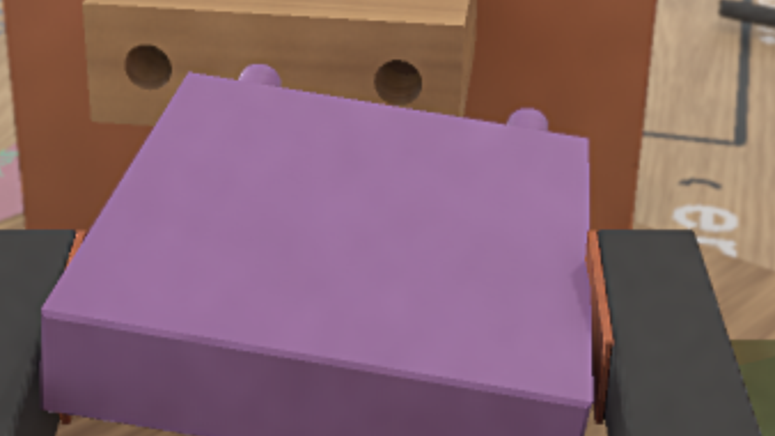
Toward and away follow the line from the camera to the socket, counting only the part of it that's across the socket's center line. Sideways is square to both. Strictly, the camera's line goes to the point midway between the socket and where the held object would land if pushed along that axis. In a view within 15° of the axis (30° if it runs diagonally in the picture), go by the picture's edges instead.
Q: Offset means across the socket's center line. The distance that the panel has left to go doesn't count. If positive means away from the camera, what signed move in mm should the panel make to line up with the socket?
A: +7.4 mm

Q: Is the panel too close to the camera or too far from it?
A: Too close

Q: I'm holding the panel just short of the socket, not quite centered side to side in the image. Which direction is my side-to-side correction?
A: Leftward.

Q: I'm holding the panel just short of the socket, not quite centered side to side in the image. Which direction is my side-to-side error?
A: Rightward.

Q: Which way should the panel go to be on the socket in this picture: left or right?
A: left

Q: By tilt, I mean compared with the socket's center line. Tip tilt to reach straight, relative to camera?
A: 2° away from the camera.

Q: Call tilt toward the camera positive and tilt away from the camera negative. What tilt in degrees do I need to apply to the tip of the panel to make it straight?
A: -2°

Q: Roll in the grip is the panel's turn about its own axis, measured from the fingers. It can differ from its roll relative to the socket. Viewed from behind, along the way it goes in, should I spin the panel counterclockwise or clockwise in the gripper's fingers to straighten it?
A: counterclockwise

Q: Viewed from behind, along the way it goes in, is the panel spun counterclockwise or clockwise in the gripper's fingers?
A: clockwise

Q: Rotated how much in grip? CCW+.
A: -8°

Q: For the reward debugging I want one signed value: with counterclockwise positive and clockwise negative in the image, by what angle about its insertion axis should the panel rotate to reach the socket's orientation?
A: 6°
